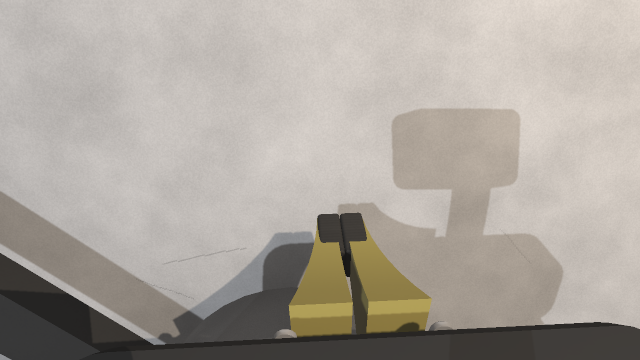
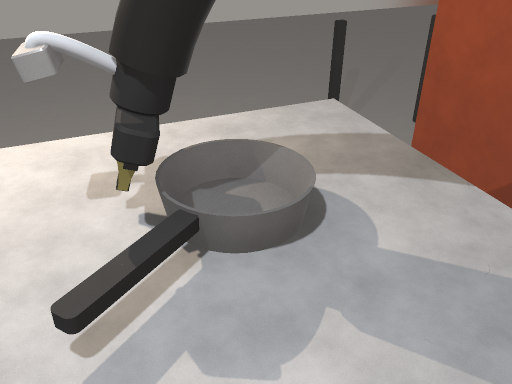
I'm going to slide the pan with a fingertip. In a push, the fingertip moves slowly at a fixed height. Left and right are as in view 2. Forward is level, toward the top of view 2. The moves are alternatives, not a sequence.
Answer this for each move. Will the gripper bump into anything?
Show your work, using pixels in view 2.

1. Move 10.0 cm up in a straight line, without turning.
Path of the gripper's tip: (122, 186) to (108, 88)
Height above the table: 2.7 cm to 12.7 cm
Nothing is in the way.
Answer: No

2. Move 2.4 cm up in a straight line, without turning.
Path of the gripper's tip: (122, 186) to (119, 164)
Height above the table: 2.7 cm to 5.1 cm
Nothing is in the way.
Answer: No
